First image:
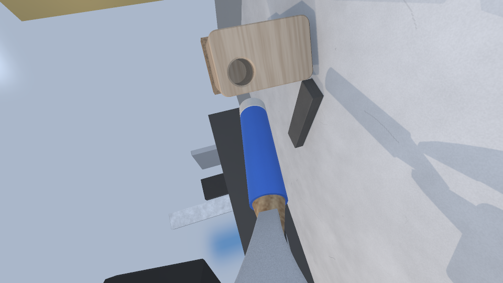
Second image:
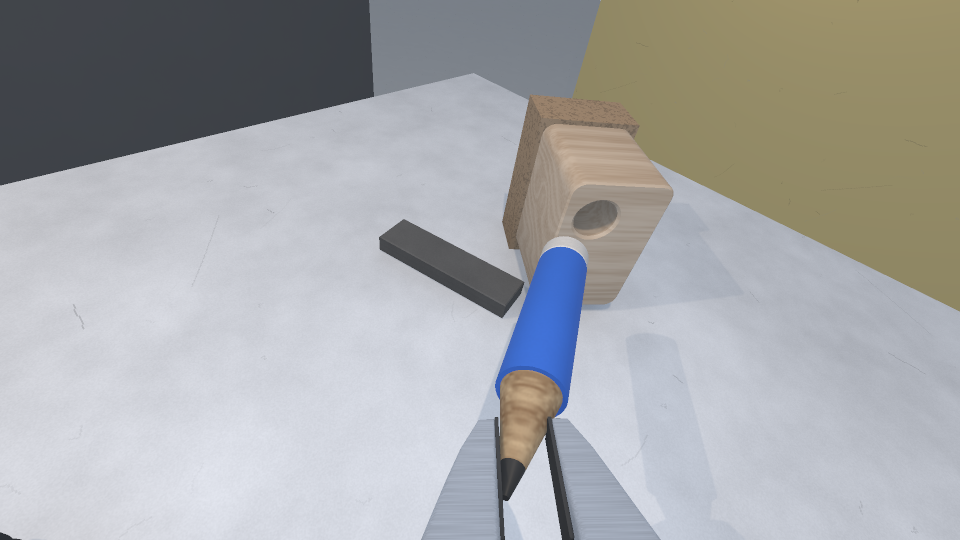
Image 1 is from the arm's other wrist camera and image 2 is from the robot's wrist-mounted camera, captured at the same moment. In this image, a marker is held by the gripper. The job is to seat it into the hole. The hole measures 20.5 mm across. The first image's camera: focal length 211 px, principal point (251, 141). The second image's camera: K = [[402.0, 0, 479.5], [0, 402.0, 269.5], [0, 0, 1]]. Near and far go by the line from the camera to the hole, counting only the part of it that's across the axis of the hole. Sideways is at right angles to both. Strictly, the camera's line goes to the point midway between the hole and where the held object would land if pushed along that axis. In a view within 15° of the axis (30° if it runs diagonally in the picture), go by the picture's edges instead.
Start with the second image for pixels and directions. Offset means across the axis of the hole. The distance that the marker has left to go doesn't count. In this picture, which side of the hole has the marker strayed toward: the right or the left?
It has strayed toward the left.
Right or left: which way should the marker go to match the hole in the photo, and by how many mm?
Right, 18 mm
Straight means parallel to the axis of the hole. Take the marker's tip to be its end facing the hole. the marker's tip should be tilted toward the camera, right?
yes
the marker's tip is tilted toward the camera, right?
no
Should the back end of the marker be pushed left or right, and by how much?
Right, 14°
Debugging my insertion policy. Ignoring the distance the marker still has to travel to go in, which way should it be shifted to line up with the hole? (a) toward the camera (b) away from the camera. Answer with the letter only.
b
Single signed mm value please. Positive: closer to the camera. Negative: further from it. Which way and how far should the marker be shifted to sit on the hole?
-15
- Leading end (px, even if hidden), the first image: (252, 107)
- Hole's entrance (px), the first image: (241, 72)
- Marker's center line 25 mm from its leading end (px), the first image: (256, 132)
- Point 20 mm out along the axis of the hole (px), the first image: (247, 72)
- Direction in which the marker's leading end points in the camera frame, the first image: [-0.10, -0.72, 0.69]
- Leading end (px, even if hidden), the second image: (565, 256)
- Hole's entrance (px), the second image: (596, 220)
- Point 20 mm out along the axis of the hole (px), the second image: (611, 250)
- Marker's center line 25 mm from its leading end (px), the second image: (556, 289)
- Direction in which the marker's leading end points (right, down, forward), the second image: [0.29, -0.50, 0.82]
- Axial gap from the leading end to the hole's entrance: 27 mm
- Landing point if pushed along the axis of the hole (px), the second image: (549, 214)
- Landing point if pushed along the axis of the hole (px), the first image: (244, 102)
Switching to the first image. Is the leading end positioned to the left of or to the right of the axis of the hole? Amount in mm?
2 mm right
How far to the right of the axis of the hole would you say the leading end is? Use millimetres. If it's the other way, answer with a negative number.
2
